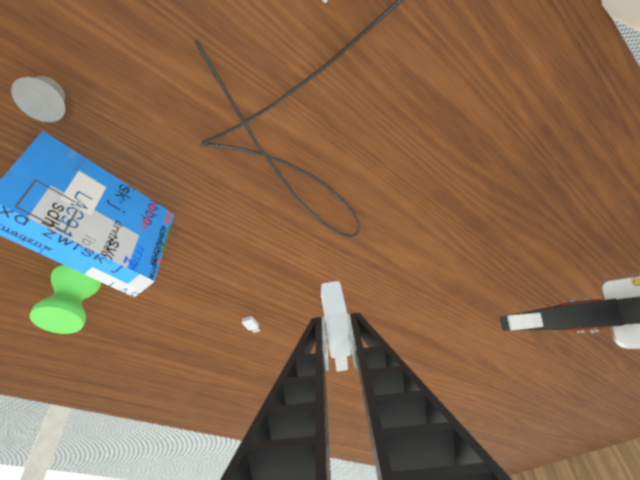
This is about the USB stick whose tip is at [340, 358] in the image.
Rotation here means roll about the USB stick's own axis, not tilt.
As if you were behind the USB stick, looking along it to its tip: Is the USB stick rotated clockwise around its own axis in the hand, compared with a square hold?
no
